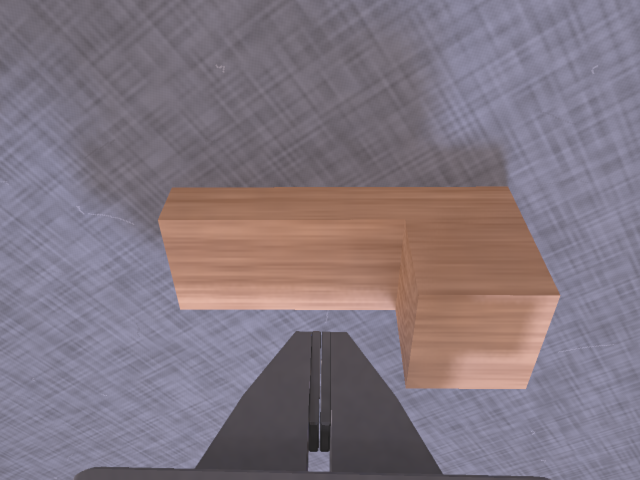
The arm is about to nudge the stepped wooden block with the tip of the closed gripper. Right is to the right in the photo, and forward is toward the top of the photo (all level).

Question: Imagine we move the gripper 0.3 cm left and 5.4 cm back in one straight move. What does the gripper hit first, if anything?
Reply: Nothing

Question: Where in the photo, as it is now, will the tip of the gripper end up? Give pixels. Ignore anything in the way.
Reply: (313, 449)

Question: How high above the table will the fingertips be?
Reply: 4.4 cm
